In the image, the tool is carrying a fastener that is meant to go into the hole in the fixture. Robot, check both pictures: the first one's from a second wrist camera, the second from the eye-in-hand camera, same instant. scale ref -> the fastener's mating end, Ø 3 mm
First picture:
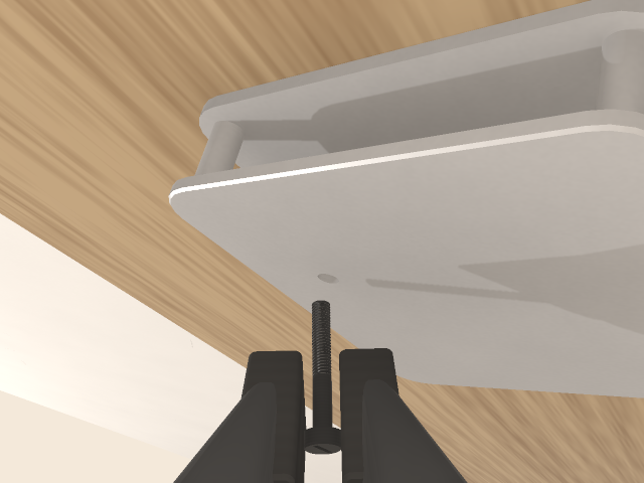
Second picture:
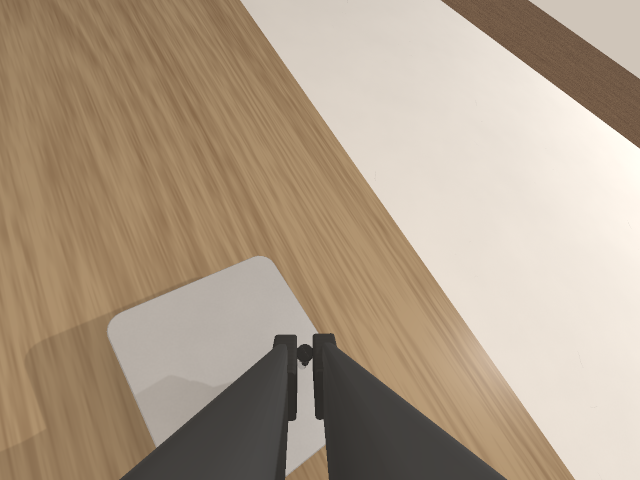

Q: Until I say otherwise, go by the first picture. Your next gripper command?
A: Swing the fastener's rear end 14.0° to the left and 9.0° further from the camera, pivoting on its leading end. Then slide it straight in.

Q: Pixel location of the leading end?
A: (320, 304)

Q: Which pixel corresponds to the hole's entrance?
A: (328, 278)

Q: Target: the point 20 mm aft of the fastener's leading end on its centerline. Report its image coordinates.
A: (322, 428)

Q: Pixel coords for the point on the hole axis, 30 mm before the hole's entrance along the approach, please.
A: (278, 466)

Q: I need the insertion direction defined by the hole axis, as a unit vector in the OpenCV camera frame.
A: [0.25, -0.88, 0.41]

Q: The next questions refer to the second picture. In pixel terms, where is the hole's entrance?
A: (301, 364)

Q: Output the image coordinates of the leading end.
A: (305, 362)

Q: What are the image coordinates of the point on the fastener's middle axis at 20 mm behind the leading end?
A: (304, 354)

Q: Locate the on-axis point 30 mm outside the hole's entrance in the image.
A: (324, 341)

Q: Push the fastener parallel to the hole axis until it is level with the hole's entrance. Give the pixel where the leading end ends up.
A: (302, 365)

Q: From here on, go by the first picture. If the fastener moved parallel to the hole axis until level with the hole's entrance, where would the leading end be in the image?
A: (327, 278)
